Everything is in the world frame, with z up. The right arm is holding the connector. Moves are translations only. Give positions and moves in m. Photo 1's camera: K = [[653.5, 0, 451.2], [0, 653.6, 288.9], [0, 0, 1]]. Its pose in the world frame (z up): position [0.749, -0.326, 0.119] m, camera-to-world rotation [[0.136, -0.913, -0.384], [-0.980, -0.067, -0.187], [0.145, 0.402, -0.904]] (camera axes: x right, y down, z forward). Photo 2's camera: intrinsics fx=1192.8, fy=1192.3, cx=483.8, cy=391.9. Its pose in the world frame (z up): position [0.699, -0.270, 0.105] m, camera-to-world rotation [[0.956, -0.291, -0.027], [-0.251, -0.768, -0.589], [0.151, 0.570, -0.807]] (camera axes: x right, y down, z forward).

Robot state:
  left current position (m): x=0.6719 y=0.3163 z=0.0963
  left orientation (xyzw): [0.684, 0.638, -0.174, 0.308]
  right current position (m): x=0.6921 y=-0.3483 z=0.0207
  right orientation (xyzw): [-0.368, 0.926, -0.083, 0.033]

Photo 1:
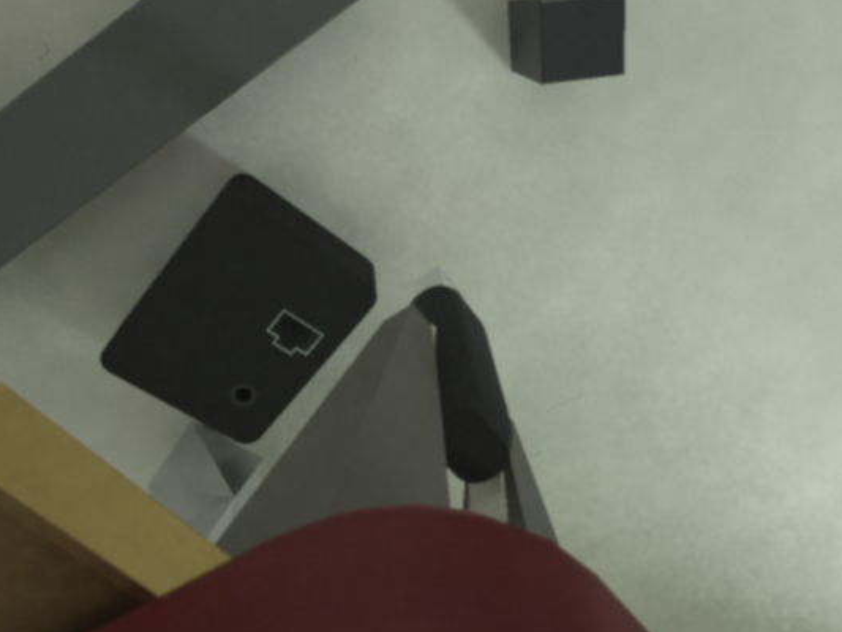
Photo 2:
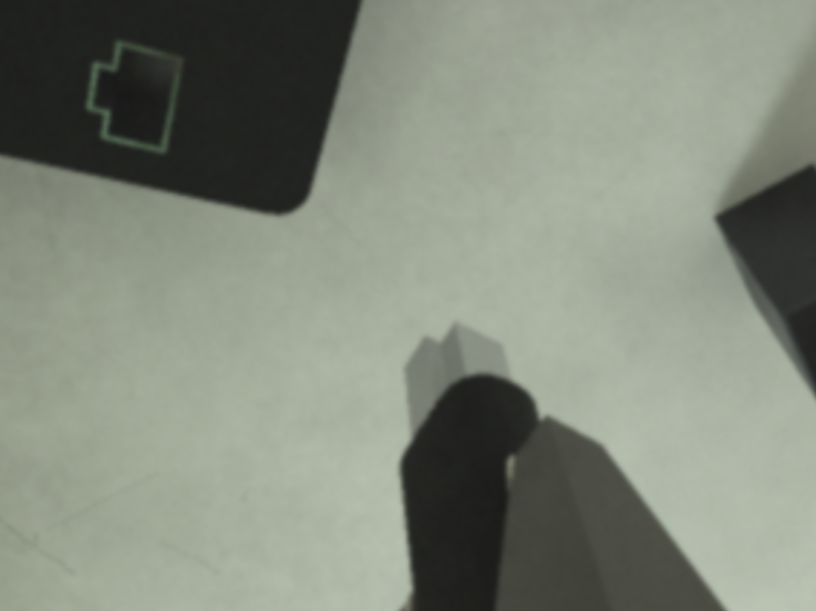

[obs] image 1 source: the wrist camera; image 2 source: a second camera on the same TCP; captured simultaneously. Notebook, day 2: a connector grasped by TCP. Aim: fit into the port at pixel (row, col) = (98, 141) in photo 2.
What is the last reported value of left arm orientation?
[0.684, 0.638, -0.174, 0.308]

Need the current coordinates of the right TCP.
x=0.6921 y=-0.3483 z=0.0207

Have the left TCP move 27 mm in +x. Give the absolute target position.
x=0.6989 y=0.3163 z=0.0963

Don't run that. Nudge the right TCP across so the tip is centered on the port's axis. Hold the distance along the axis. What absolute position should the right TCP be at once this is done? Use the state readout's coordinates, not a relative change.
x=0.6645 y=-0.3157 z=0.0207
